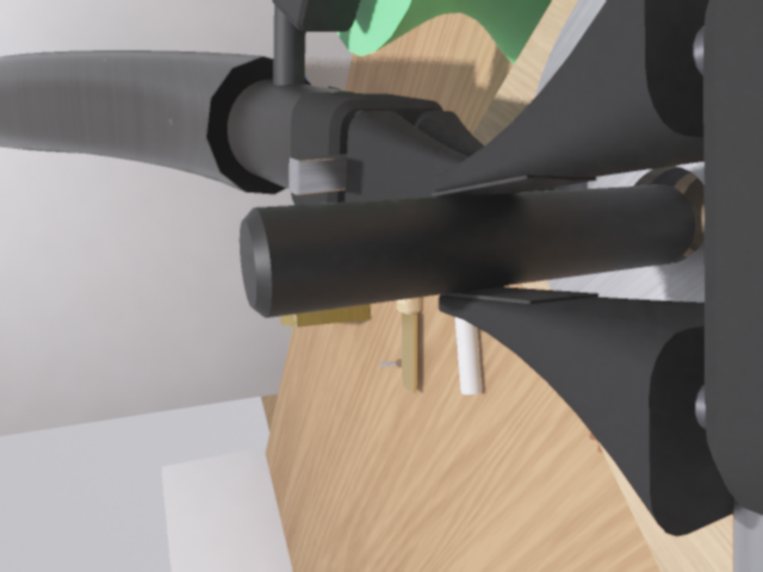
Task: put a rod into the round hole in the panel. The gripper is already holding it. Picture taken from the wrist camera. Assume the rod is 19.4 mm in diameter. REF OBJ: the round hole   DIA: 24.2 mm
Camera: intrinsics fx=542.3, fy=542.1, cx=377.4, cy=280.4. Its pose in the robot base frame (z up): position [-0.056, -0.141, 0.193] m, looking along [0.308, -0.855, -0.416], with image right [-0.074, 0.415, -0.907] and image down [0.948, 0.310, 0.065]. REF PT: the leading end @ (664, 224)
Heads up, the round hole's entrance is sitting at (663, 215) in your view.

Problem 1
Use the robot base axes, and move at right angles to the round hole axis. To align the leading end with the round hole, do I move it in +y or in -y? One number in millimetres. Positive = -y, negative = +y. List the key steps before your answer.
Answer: Move down in the image ≈ -2.2 mm, along [0.97, 0.24, 0.00]
Move away from the camera ≈ 1.1 mm, along [0.24, -0.97, 0.00]
y: -2.2 × 0.24 + 1.1 × -0.97 = -1.6 mm
=> 1.6
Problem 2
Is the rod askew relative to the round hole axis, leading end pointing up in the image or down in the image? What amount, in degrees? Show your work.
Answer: Leading end at (664, 224)
50 mm back along its center line: (491, 241)
If it were straight, that would be at (496, 229)
The difference has a component of 11.2 px down in the image
At about 4.86 px/mm, that's 11.2 / 4.86 = 2.3 mm
Its rear end leans asin(2.3 / 50) = 3° that way, so its leading end points up in the image
=> Up, 3°
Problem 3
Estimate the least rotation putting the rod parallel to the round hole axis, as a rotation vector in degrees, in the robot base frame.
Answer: [-1, -3, 0]
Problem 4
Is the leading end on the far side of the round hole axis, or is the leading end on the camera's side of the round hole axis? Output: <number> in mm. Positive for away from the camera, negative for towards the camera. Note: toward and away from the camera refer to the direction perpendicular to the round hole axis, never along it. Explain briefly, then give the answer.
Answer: Leading end at (664, 224), round hole at (663, 215)
Gap along the axis ≈ 1.1 mm
Pushed straight in, it lands at (667, 224)
Its miss has a component of 4.2 px towards the camera
Scale that way ≈ 3.68 px/mm
Offset = 4.2 / 3.68 = 1.1 mm
=> -1.1
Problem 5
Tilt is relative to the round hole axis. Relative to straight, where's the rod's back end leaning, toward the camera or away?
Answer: It's leaning away from the camera.
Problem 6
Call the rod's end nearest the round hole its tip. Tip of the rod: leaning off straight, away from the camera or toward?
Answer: Toward
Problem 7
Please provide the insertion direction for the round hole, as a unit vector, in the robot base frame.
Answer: [0.00, 0.00, -1.00]
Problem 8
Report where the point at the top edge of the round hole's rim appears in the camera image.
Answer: (664, 165)
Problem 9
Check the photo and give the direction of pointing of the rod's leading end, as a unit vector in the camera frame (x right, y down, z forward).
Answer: [0.92, -0.11, 0.38]
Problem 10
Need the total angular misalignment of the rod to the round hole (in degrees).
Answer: 3°
